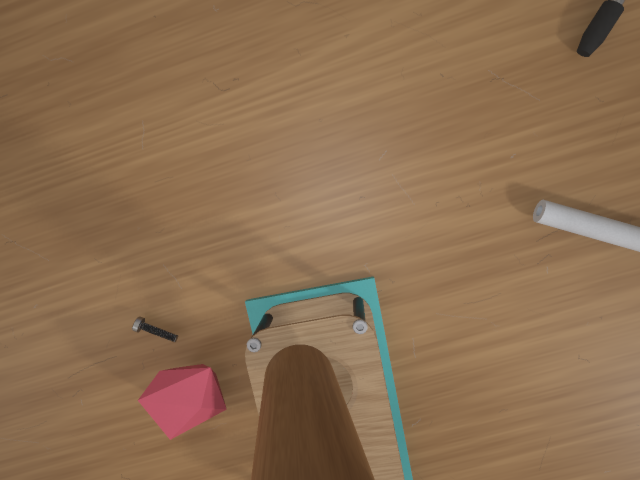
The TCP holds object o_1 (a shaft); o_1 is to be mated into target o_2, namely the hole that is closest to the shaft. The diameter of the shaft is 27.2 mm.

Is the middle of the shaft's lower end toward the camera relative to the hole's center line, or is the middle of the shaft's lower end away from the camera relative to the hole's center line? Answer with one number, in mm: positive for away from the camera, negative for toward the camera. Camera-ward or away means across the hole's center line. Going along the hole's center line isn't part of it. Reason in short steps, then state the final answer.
Tip at (299, 379), hole at (319, 388)
Gap along the axis ≈ 11.2 mm
Pushed straight in, it lands at (302, 366)
Its miss has a component of 18.5 px toward the camera
Scale that way ≈ 2.24 px/mm
Offset = 18.5 / 2.24 = 8.3 mm
Final answer: -8.3
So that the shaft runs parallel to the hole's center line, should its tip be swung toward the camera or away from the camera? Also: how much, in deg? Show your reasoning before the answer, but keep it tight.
Tip at (299, 379)
50 mm back along its center line: (306, 436)
If it were straight, that would be at (280, 465)
The difference has a component of 29.6 px toward the camera
At about 3.23 px/mm, that's 29.6 / 3.23 = 9.2 mm
Its back end leans asin(9.2 / 50) = 11° that way, so its tip points away from the camera
Final answer: 11 degrees toward
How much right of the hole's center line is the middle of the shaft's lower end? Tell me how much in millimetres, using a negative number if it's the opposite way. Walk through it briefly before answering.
Tip at (299, 379), hole at (319, 388)
Gap along the axis ≈ 11.2 mm
Pushed straight in, it lands at (302, 366)
Its miss has a component of 20.6 px left
Scale that way ≈ 2.41 px/mm
Offset = 20.6 / 2.41 = 8.5 mm
Final answer: -8.5
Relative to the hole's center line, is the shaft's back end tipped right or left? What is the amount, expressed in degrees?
7 degrees right
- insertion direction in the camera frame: [0.06, -0.17, 0.98]
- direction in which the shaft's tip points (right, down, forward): [-0.08, -0.01, 1.00]
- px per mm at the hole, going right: 2.4
